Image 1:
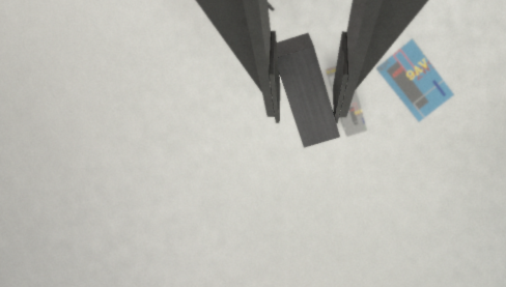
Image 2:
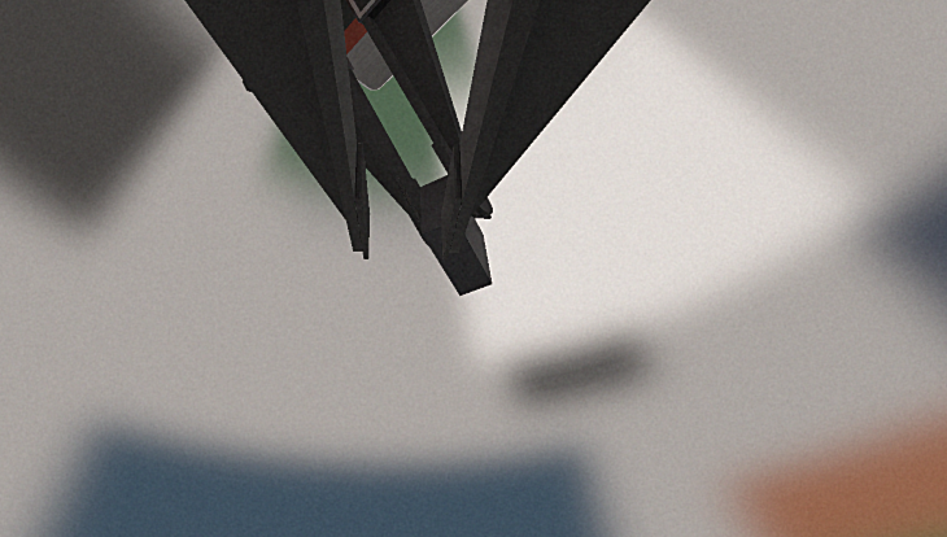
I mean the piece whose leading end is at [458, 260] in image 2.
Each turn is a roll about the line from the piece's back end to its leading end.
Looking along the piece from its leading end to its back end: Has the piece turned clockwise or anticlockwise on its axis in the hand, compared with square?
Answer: clockwise
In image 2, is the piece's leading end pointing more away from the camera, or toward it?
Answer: toward
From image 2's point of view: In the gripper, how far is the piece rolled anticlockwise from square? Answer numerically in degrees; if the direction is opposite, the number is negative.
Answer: -17
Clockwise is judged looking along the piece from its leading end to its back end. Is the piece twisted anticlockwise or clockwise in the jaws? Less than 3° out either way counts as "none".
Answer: clockwise
